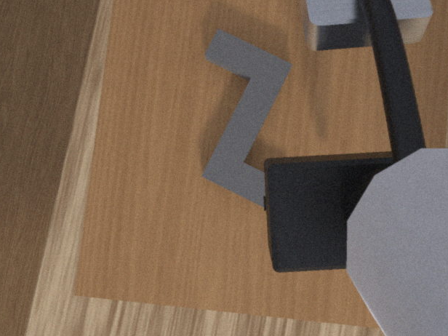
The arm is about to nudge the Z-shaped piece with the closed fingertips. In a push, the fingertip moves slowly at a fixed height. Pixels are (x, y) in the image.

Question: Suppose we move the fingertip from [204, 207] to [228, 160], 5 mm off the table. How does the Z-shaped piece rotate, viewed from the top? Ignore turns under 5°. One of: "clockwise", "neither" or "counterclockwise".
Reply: neither
